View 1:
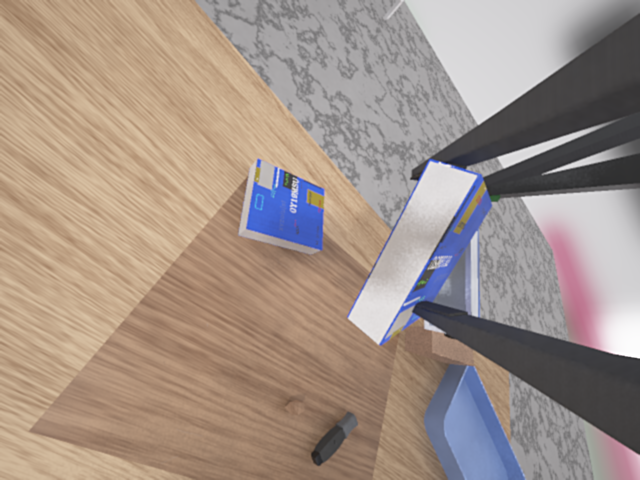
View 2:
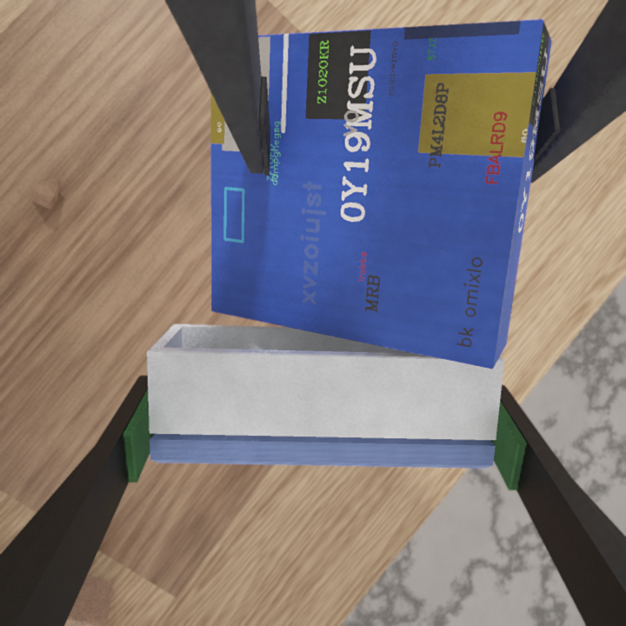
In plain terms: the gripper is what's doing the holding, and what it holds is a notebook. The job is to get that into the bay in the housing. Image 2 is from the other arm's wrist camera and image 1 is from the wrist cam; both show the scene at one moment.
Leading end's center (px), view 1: x=441, y=255
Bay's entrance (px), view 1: x=446, y=266
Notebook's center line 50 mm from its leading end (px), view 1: x=422, y=255
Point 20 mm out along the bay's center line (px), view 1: x=437, y=267
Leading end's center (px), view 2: x=350, y=327
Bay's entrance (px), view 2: x=324, y=339
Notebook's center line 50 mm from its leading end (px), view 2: x=362, y=156
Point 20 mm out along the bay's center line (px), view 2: x=327, y=273
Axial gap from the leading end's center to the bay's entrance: 3.4 mm
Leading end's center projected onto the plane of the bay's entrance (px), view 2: x=350, y=338
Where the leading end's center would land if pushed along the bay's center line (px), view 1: x=442, y=255
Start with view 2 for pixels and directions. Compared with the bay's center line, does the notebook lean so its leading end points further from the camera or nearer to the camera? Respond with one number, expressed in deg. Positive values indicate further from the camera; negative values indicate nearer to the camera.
+4
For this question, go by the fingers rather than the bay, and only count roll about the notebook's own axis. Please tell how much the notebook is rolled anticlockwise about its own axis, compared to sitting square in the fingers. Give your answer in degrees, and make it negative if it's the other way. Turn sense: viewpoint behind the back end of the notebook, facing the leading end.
-28
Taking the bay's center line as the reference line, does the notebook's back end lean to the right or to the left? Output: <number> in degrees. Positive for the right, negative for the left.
+1
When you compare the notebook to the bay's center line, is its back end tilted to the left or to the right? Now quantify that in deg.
Right, 1 degree
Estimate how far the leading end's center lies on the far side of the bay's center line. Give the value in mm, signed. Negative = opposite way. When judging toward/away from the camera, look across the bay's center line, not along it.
+2.7
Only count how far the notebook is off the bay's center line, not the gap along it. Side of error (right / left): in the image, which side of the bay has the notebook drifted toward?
Right
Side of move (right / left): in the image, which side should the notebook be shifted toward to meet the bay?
Left
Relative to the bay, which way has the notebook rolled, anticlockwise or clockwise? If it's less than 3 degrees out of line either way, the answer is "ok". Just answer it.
Clockwise
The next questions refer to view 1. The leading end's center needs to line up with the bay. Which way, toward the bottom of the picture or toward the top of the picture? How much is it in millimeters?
Down, 7.7 mm
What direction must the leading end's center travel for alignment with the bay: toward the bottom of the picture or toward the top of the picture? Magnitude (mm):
Down, 7.7 mm
